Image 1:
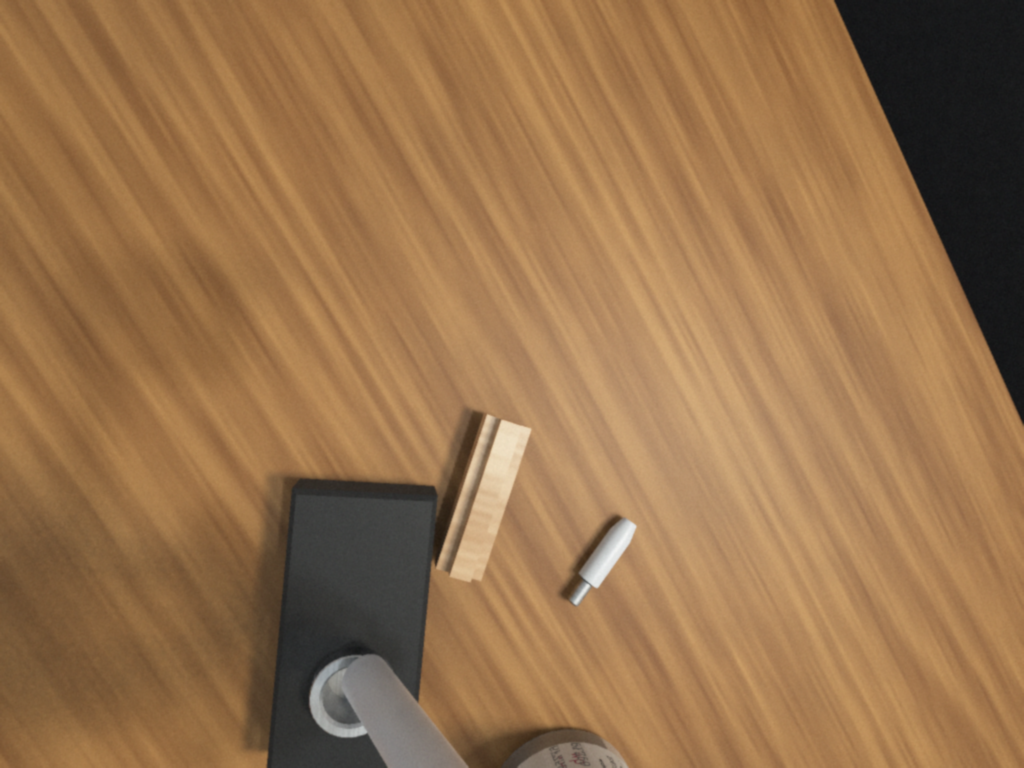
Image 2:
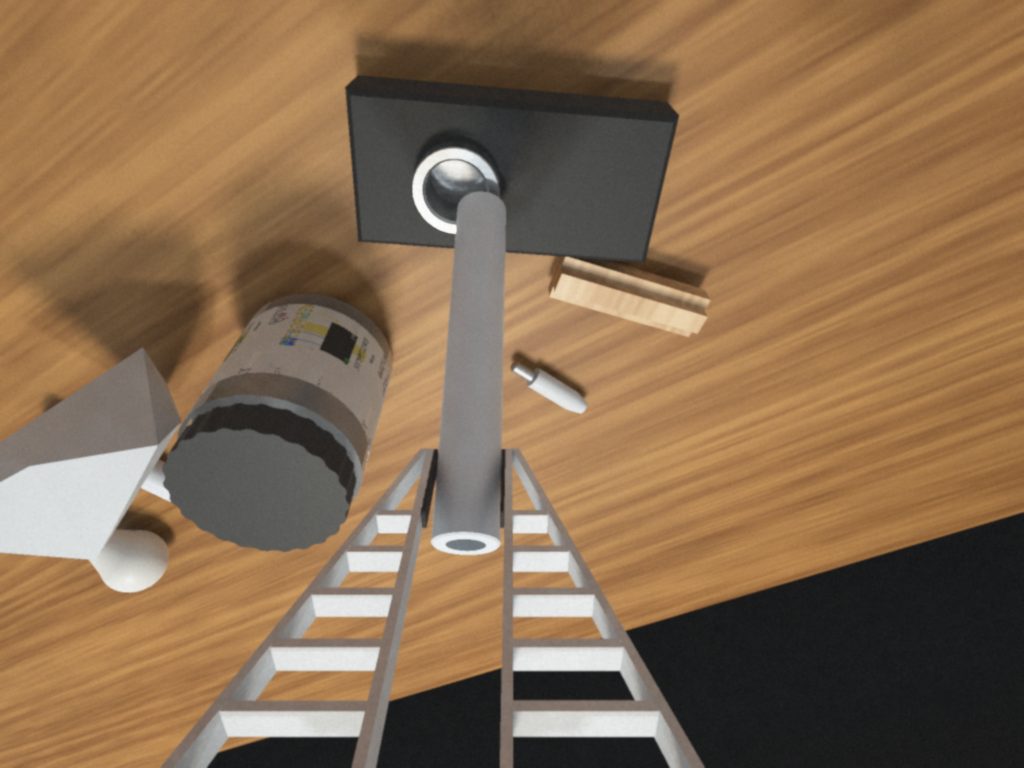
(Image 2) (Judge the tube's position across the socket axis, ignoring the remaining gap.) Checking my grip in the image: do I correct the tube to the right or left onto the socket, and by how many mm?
Left, 9.0 mm
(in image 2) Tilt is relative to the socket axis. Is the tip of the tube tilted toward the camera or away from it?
toward
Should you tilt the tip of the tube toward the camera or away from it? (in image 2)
away
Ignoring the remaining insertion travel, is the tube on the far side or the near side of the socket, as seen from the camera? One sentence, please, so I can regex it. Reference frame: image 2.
It is on the far side.
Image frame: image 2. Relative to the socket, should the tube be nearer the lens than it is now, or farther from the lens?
Nearer
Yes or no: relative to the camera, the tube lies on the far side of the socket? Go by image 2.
Yes
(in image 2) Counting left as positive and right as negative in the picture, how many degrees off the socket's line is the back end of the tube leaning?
-4°
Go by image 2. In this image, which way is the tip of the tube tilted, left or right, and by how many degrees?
Left, 4 degrees
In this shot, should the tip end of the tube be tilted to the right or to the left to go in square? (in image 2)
It should be tilted to the right.
